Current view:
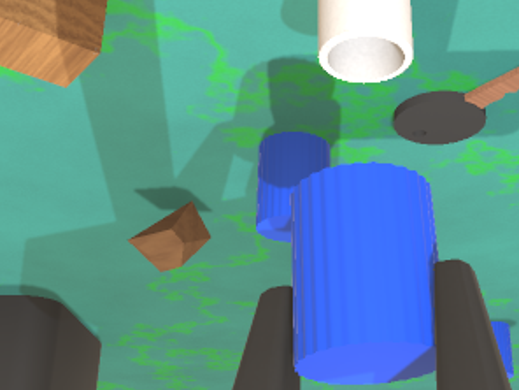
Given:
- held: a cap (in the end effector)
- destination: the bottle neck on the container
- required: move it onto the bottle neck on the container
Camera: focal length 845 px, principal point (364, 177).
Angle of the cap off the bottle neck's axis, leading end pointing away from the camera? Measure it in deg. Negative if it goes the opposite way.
3

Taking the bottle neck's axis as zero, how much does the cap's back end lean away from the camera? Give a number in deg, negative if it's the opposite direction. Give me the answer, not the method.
-3

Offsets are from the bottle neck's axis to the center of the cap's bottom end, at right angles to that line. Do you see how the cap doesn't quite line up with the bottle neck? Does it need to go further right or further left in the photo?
It needs to go further right.

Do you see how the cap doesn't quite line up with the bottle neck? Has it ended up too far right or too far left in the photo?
It's ended up too far left.

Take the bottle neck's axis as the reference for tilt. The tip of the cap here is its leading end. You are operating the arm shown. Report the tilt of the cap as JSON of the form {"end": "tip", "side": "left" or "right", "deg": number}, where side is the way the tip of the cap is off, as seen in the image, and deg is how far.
{"end": "tip", "side": "left", "deg": 2}

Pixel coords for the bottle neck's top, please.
(366, 58)

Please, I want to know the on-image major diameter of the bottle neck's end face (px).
95

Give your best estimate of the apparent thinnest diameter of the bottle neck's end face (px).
52

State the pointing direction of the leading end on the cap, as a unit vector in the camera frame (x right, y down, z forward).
[-0.06, -0.88, 0.47]

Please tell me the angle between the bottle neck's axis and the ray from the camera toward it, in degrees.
57

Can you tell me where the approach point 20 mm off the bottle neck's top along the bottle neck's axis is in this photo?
(368, 168)

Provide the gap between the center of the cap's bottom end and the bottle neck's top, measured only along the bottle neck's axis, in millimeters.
24.7

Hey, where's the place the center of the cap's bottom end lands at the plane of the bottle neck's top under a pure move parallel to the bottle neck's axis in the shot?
(357, 58)
